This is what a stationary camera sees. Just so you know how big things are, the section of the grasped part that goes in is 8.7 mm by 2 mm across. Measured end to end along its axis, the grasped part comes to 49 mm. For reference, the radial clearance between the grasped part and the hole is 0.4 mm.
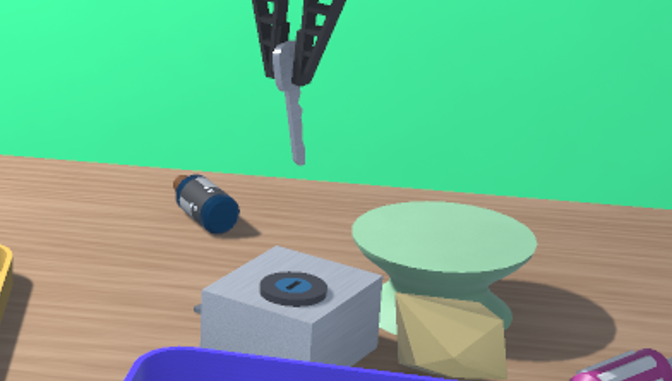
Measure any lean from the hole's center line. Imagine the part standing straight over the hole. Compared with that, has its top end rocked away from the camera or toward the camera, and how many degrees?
Away from the camera, 6 degrees.
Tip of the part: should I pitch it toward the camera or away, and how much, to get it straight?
Away, 6°
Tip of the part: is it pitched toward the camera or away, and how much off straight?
Toward, 6°
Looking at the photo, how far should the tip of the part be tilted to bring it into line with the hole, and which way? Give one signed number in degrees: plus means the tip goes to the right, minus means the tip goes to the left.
-10°
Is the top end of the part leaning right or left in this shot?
Left.
